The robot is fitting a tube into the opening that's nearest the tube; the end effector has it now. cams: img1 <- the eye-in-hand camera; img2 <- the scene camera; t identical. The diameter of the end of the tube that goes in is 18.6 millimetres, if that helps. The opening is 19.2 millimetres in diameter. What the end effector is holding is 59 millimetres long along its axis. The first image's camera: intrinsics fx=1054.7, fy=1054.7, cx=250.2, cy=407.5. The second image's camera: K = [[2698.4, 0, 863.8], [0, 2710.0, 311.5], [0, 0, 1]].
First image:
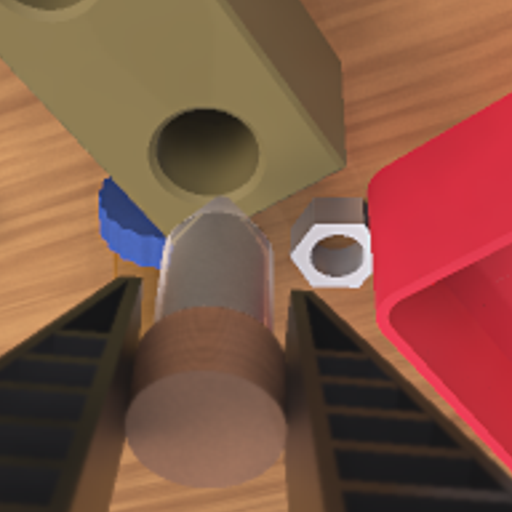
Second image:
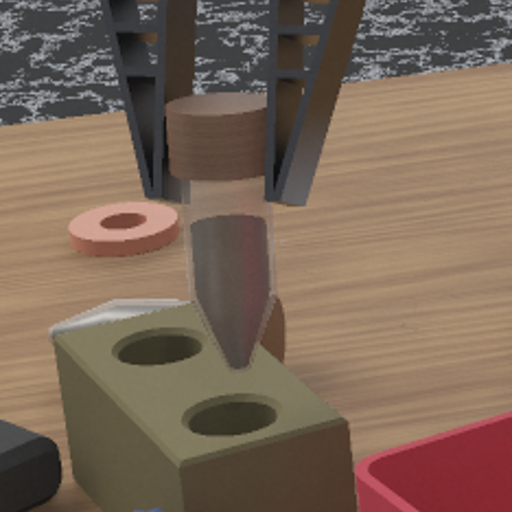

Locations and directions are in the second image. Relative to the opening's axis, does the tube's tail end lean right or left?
Right

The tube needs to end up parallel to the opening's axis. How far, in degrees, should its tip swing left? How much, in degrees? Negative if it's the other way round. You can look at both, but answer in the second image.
-2

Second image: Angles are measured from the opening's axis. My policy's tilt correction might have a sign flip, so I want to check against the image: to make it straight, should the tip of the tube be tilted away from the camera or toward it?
The tip should be tilted away from the camera.

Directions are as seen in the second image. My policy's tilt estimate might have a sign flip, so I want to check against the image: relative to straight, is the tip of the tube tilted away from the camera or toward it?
The tip is tilted toward the camera.

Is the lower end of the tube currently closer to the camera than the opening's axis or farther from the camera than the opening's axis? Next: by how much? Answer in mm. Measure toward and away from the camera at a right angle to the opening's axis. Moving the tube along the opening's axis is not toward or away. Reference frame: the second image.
2.9 mm closer
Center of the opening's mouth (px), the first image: [207, 158]
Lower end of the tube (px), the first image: [222, 207]
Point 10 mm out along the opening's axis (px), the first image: [204, 191]
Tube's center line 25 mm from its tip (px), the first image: [216, 289]
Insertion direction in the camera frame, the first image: [0.03, -0.75, 0.66]
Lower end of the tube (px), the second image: [239, 369]
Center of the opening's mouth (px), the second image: [232, 414]
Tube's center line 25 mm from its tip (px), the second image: [230, 257]
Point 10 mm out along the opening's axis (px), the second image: [227, 372]
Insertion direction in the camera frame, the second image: [0.02, 0.92, 0.39]
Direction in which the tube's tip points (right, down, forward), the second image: [0.00, 0.96, 0.29]
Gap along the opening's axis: 11.7 mm
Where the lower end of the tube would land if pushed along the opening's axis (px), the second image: [244, 418]
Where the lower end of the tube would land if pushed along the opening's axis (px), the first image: [225, 168]
